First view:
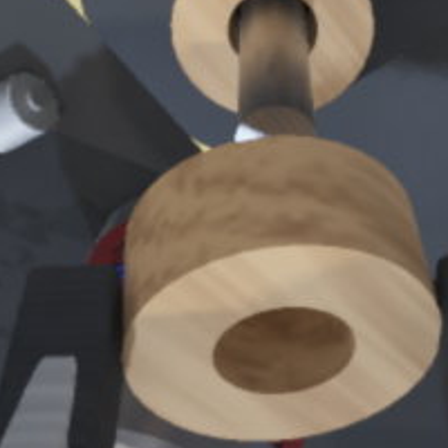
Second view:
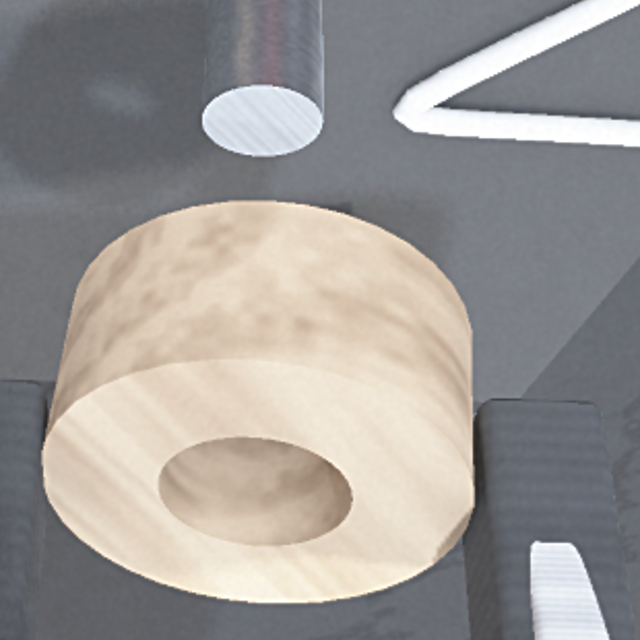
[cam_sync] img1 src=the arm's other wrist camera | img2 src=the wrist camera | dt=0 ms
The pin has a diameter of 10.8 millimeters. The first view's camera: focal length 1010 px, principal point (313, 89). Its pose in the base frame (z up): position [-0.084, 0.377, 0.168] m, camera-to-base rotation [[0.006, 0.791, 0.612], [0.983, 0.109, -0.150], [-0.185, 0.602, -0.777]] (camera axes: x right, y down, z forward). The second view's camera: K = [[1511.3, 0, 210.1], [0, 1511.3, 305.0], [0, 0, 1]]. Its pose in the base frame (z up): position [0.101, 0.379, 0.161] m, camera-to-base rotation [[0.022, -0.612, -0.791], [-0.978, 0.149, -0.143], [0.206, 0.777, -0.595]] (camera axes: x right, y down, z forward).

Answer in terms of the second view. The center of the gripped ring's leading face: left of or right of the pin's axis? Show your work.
Leading end at (269, 338), pin at (262, 122)
Gap along the axis ≈ 21.8 mm
Pushed straight on, it lands at (273, 122)
Its miss has a component of 10.9 px right
Scale that way ≈ 11.14 px/mm
Offset = 10.9 / 11.14 = 1.0 mm
Answer: right
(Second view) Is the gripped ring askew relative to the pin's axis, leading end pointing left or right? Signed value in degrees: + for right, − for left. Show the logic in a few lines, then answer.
Leading end at (269, 338)
10 mm back along its center line: (260, 436)
If it were straight, that would be at (267, 449)
The difference has a component of 7.9 px left
At about 12.63 px/mm, that's 7.9 / 12.63 = 0.6 mm
Its tail end leans asin(0.6 / 10) = 3° that way, so its leading end points right
Answer: 3
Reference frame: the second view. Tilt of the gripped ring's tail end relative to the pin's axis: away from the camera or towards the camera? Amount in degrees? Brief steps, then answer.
If it were straight, the gripped ring would be seen about 63° from end-on
It's seen about 51° from end-on
Its tail end leans 63 - 51 = 12° towards the camera, so its leading end points away from the camera
Answer: towards, 12°
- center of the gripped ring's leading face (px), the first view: (271, 240)
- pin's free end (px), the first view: (276, 141)
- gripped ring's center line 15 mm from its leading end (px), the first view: (284, 349)
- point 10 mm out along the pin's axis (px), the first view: (277, 182)
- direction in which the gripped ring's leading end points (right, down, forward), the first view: [-0.12, -0.64, 0.76]
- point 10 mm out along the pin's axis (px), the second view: (260, 216)
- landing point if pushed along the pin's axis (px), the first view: (269, 141)
